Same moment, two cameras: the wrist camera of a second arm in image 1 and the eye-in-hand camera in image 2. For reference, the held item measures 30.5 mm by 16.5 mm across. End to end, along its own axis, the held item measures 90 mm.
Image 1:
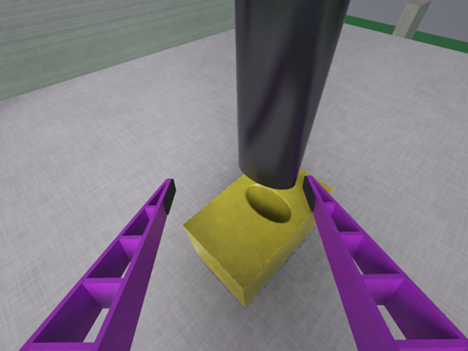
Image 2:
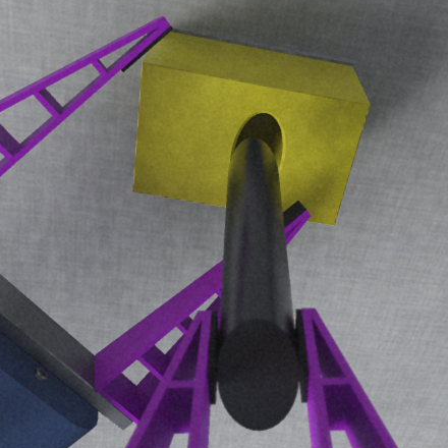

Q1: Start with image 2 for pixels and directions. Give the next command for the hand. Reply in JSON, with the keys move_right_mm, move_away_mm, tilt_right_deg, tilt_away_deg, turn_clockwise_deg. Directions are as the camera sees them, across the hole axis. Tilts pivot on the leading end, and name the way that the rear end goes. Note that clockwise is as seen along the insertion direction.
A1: {"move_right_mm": 1.1, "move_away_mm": 2.1, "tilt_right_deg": -1, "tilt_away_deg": -1, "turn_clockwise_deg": 12}
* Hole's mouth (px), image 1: (267, 202)
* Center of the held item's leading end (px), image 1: (265, 171)
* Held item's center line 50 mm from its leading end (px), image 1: (278, 72)
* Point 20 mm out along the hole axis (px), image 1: (269, 182)
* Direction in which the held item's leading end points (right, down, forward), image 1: [0.03, 0.62, 0.78]
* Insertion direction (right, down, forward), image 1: [0.06, 0.61, 0.79]
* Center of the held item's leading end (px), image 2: (253, 183)
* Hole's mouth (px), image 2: (257, 156)
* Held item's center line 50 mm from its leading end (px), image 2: (255, 269)
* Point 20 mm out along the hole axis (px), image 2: (257, 179)
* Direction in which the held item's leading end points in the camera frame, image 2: [0.00, -0.59, 0.80]
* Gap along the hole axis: 28.2 mm
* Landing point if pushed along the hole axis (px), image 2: (254, 151)
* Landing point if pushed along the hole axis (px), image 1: (263, 202)
